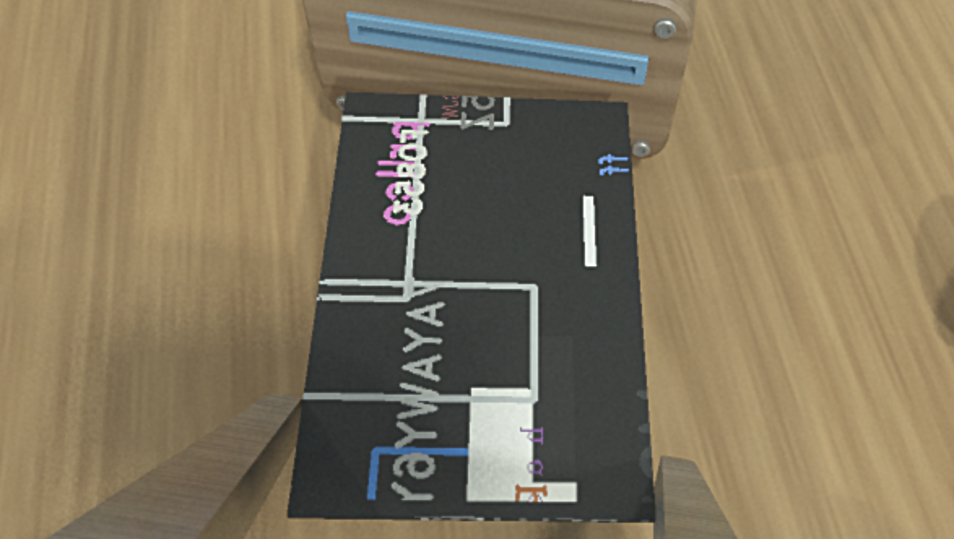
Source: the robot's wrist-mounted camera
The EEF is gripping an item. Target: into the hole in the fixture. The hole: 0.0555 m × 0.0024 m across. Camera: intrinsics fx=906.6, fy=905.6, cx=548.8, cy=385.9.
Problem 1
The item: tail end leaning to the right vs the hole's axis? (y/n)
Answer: Yes
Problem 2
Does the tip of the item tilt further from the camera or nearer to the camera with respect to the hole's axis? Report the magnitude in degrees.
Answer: 2.5 degrees further
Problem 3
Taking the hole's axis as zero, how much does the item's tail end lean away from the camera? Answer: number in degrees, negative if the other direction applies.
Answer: -2.5
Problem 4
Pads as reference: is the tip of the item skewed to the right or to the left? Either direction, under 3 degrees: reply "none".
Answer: Left
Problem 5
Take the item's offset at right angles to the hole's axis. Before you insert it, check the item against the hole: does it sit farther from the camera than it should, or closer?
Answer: Farther
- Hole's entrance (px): (496, 51)
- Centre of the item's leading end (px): (487, 98)
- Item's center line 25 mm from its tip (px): (484, 198)
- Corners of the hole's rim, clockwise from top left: (357, 25), (636, 67), (634, 76), (358, 35)
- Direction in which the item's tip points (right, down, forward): [-0.01, -0.88, 0.48]
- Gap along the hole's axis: 11.5 mm
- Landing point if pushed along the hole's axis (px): (498, 56)
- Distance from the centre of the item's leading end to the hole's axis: 1.3 mm
